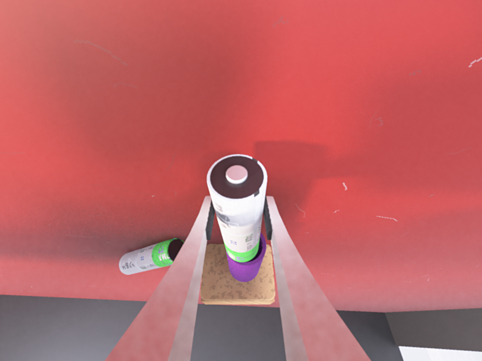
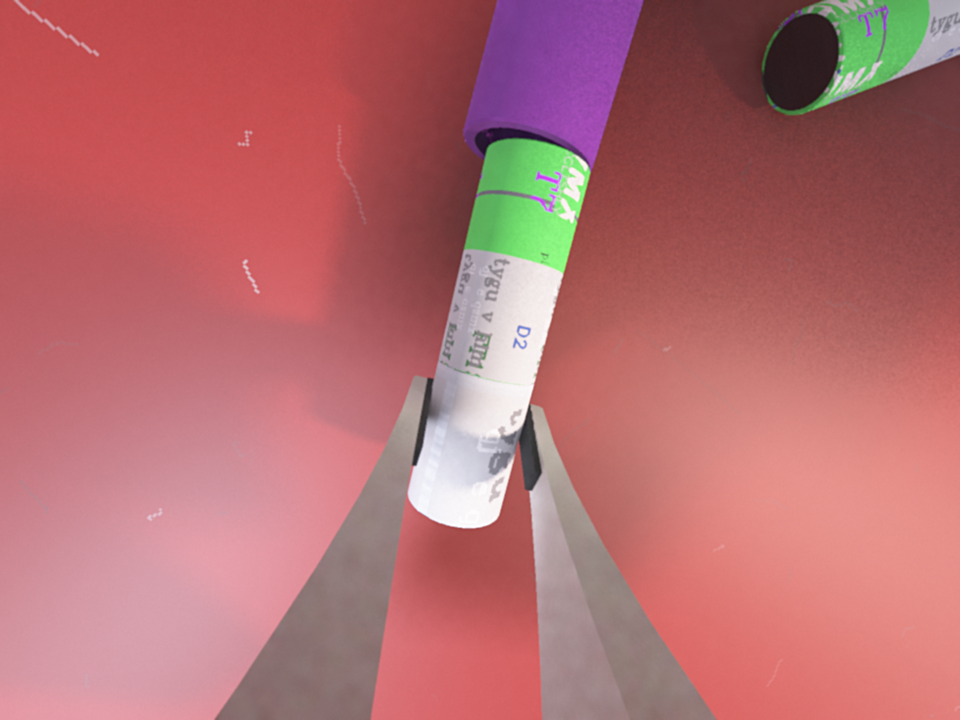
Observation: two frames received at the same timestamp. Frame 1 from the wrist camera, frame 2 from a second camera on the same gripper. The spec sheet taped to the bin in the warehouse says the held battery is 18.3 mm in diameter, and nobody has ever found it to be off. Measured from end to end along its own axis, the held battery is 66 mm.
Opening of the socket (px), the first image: (246, 244)
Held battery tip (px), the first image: (242, 245)
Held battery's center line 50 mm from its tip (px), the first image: (238, 200)
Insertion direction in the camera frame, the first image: [-0.01, 0.58, 0.81]
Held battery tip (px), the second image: (538, 161)
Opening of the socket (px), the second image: (526, 155)
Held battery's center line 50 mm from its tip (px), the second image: (471, 430)
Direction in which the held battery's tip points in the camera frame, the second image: [0.24, -0.96, -0.14]
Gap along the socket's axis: 0 mm
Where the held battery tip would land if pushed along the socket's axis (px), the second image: (539, 159)
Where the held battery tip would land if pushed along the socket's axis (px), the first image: (242, 245)

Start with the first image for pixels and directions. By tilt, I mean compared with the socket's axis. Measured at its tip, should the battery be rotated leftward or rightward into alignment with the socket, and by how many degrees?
Leftward, 2°

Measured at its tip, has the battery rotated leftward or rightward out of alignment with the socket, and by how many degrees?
Rightward, 2°

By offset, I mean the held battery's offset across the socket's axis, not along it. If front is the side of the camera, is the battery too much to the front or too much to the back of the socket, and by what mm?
Too much to the front, 1 mm.

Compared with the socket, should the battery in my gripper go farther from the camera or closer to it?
It should go farther from the camera.

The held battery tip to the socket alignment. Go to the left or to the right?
Right

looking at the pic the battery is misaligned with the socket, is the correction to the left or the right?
to the right

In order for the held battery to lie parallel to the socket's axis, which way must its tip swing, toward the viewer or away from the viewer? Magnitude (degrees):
0°
